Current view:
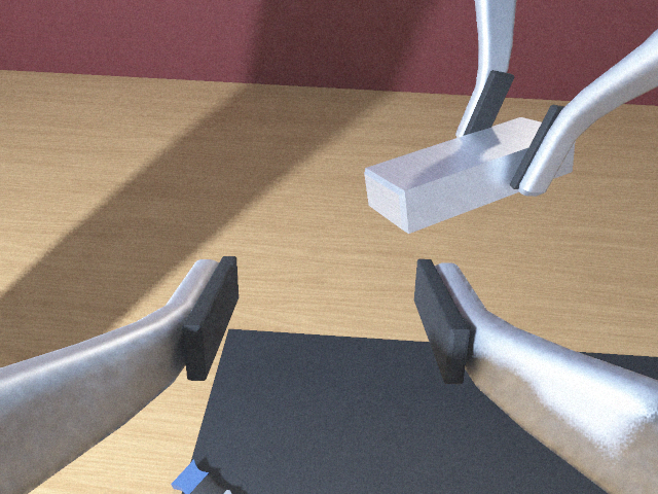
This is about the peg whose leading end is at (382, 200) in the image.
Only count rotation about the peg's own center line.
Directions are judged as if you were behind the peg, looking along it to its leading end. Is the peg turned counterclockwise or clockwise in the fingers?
Clockwise
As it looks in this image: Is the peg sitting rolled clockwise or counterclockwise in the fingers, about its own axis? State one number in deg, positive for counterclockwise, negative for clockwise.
12
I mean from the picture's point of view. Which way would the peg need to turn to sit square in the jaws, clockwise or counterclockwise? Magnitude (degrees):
12° clockwise
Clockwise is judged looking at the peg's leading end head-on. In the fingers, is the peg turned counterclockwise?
Yes
